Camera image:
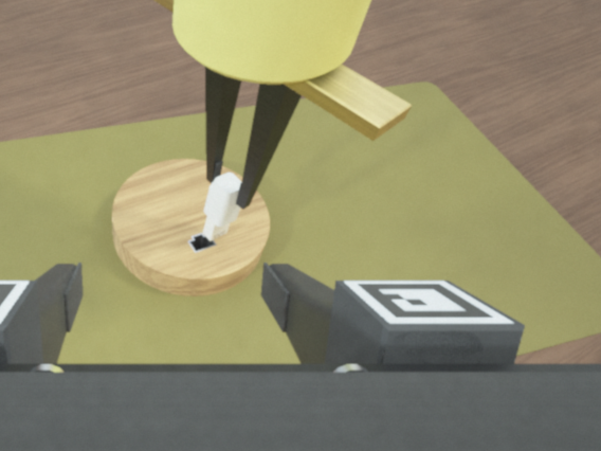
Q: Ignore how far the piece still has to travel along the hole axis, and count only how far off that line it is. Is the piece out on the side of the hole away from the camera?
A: Yes
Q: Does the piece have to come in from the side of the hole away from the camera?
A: Yes
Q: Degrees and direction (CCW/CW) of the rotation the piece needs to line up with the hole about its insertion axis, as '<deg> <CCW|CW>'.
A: 7 CW
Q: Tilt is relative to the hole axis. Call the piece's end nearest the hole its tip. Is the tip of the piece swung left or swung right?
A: It's swung left.
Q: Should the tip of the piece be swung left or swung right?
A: It should be swung right.
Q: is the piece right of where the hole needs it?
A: yes
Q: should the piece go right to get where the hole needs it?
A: no
